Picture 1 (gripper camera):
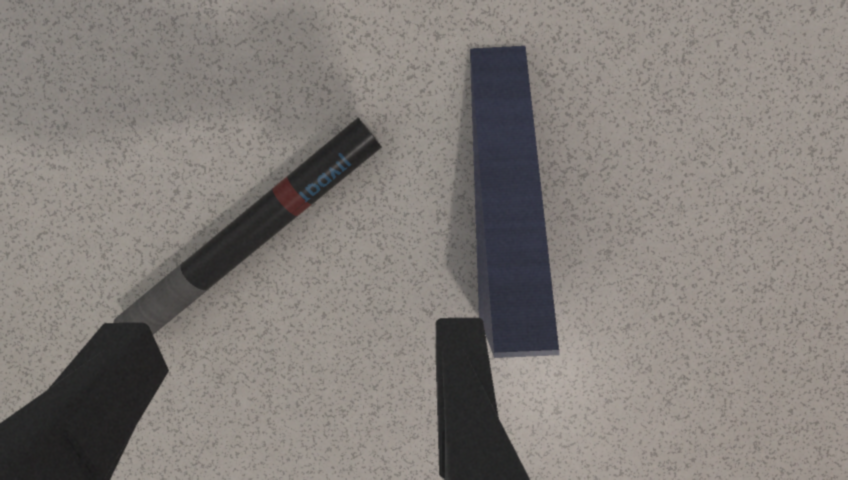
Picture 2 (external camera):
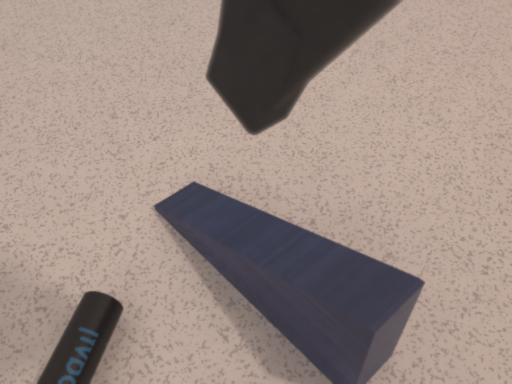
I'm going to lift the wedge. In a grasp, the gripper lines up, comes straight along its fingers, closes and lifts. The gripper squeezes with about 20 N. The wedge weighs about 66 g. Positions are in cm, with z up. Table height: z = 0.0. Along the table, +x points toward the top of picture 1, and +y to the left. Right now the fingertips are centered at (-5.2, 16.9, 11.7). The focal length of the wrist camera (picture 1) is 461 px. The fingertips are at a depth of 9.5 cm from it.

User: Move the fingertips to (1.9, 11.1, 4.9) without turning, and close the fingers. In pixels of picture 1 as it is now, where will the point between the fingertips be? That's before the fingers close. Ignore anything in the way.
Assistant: (519, 69)

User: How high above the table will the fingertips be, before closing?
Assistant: 4.9 cm

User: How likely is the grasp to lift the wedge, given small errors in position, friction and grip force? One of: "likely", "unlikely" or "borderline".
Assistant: unlikely

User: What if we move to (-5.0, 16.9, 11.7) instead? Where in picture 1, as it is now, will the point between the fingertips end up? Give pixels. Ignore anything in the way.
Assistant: (297, 338)

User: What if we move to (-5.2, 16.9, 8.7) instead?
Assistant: (328, 306)

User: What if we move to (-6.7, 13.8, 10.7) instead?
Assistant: (443, 397)

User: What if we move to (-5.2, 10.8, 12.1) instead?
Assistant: (599, 353)

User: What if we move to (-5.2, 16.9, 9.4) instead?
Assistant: (322, 313)

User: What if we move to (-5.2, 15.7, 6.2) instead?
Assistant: (379, 285)
